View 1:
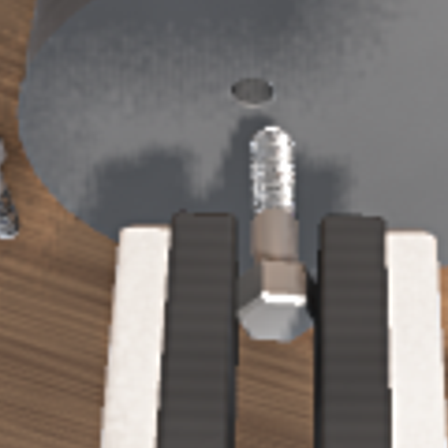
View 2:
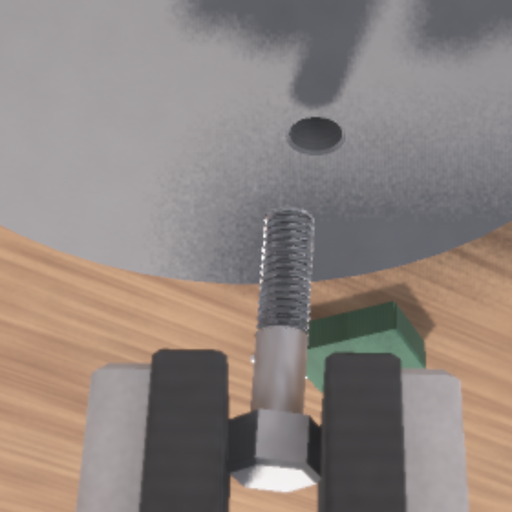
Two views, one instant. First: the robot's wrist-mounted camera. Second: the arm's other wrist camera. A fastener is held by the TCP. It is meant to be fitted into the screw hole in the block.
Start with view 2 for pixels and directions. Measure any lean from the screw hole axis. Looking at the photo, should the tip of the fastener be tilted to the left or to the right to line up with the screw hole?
To the left.
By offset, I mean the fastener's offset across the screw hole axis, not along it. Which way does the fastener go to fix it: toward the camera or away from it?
Toward the camera, 2.0 mm.
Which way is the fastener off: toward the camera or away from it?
Away from the camera, 2.0 mm.
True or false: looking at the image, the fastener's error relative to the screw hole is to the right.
False
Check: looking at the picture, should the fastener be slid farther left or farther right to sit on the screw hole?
Farther right
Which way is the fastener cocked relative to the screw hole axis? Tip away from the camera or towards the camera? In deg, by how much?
Towards, 9 deg
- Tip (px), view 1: (271, 141)
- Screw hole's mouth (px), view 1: (253, 93)
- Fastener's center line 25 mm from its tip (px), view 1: (277, 314)
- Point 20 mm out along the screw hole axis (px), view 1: (247, 234)
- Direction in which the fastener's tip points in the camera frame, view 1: [-0.04, -0.66, 0.75]
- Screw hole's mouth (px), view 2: (315, 136)
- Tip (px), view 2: (290, 217)
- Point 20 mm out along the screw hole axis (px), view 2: (315, 305)
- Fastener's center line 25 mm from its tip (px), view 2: (273, 468)
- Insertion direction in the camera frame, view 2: [0.01, -0.77, 0.63]
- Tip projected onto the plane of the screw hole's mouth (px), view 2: (291, 149)
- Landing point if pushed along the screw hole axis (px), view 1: (272, 83)
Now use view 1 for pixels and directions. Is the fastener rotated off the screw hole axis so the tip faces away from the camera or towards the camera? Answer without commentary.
Away
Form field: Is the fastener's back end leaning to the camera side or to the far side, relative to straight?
The back end leans 9° to the camera side.
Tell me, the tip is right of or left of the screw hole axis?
Right
